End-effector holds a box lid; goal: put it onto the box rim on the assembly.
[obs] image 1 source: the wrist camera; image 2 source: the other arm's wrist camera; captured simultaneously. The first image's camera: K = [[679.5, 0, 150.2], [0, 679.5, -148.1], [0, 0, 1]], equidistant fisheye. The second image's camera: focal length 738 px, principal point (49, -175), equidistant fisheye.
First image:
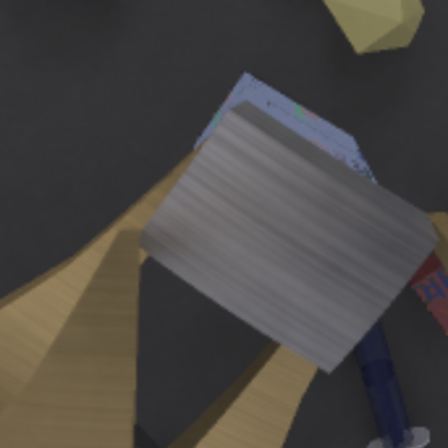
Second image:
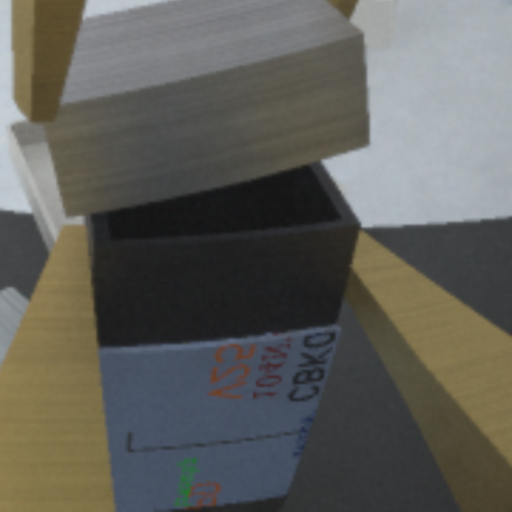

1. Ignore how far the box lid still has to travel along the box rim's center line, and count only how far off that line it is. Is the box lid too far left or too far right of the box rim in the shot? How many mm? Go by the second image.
Left, 2.9 mm
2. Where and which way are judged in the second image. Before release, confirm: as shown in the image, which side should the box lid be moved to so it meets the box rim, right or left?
Right
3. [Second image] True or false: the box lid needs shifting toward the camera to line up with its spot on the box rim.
True
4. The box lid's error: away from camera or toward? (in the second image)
Away from the camera.
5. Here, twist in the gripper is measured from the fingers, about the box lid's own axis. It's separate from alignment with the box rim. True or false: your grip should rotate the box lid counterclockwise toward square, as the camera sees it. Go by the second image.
True
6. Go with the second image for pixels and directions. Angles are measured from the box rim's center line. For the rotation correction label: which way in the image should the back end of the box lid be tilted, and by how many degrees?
Right, 11°
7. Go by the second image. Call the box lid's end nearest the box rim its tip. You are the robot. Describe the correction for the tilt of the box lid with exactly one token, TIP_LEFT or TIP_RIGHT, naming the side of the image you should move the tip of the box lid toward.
TIP_LEFT
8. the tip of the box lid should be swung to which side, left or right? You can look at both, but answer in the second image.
left
